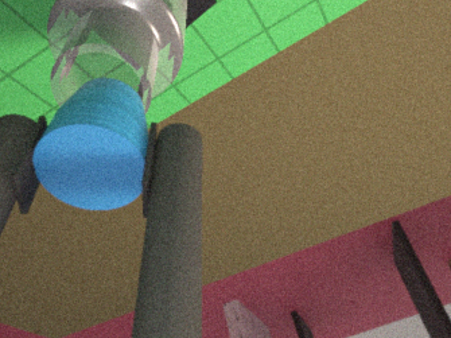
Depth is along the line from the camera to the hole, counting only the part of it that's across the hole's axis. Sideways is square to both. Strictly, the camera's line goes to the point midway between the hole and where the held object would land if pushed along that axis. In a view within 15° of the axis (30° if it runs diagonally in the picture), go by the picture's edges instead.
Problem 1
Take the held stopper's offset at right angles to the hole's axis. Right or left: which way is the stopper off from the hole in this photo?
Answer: It's off to the right.
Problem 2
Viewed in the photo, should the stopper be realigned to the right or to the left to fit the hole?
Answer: Left
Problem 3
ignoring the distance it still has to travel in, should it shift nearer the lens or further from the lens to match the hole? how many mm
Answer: further from the lens, 5.5 mm
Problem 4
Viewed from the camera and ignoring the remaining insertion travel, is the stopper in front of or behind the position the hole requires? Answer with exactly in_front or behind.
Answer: in_front
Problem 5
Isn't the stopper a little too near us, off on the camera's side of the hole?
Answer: Yes
